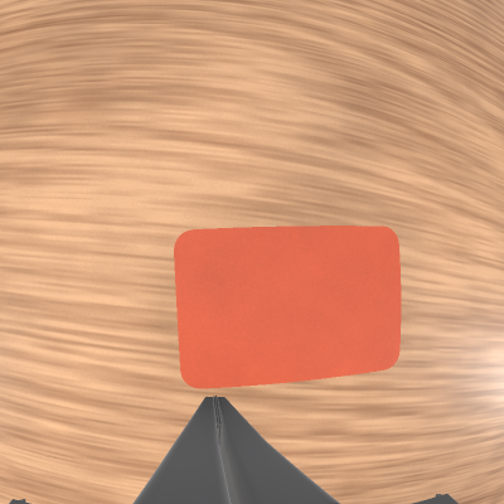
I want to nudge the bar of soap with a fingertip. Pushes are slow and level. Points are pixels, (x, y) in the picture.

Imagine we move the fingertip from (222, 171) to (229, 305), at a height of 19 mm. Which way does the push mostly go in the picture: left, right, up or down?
down

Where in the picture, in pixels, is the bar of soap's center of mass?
(290, 302)

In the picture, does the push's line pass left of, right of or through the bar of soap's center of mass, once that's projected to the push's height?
Left of it

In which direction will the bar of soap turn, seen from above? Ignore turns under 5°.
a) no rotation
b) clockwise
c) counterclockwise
c
